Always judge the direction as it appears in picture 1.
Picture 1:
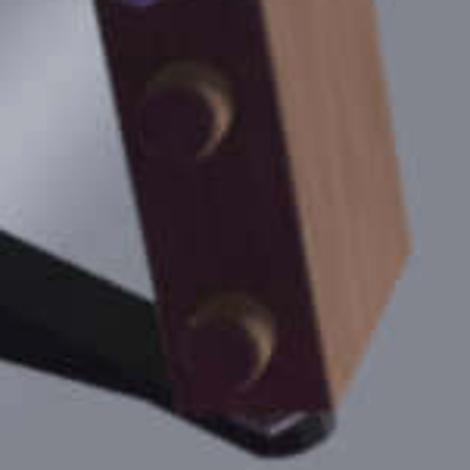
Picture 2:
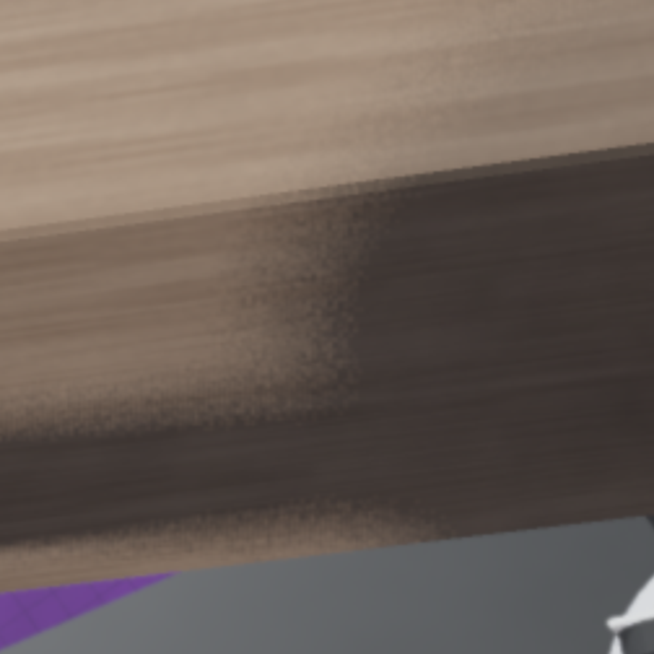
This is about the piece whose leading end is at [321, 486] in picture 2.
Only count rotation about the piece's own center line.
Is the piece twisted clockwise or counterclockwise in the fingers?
Clockwise
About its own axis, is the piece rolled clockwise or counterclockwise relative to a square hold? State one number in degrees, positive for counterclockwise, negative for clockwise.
-4
